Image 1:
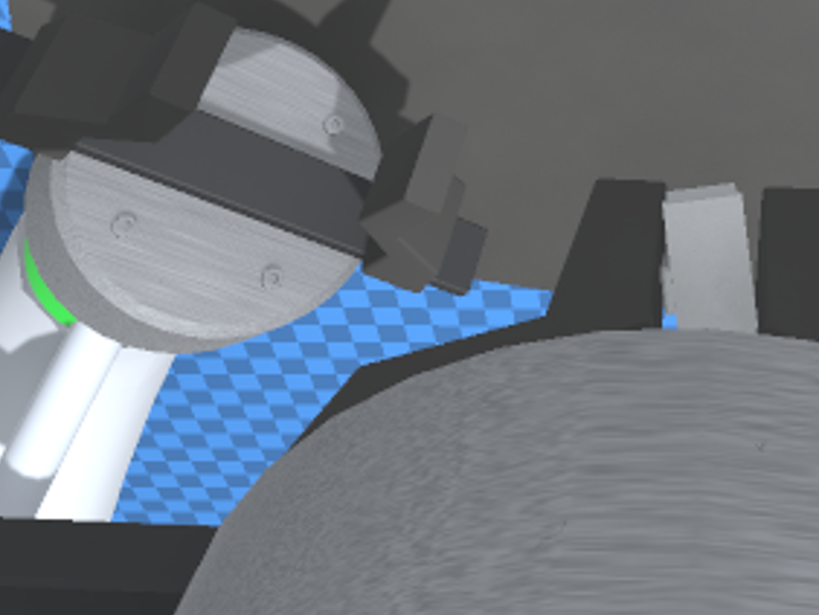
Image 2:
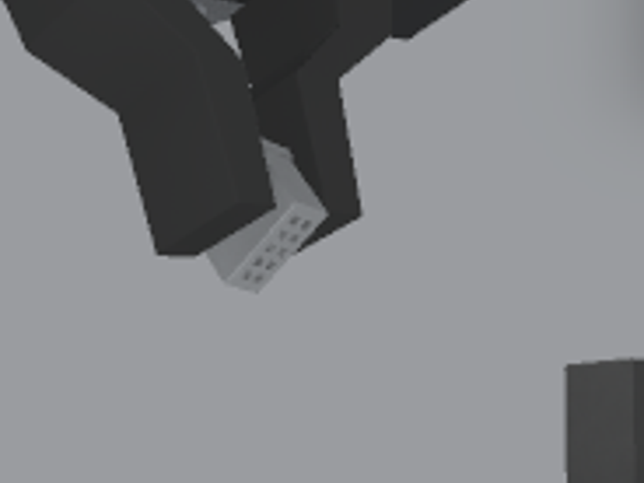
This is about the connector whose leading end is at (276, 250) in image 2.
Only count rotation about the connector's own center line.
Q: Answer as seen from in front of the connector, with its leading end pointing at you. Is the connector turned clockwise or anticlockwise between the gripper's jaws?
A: Clockwise
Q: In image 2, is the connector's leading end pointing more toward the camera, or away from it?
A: Toward
